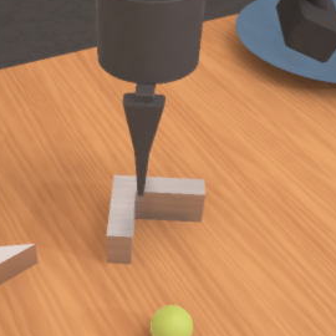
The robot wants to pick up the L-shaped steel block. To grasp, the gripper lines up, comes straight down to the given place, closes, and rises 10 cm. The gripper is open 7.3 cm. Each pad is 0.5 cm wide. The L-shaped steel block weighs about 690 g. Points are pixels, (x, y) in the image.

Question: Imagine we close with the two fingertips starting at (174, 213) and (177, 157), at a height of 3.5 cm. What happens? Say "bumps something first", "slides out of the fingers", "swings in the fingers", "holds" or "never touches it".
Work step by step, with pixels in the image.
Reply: Way in: clear.
Between the pads: nothing. They close 0.2 cm short of it.
Answer: never touches it
